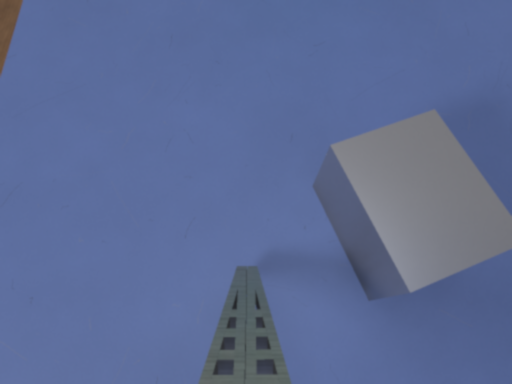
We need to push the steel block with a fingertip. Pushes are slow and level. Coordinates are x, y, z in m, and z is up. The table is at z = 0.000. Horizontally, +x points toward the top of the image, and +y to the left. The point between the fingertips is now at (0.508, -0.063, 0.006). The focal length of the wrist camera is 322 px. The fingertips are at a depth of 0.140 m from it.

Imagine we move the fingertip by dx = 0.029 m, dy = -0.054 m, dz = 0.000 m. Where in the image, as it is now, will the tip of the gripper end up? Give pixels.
(363, 209)

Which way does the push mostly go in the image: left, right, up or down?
right

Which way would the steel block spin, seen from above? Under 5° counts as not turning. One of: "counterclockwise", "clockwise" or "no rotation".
clockwise
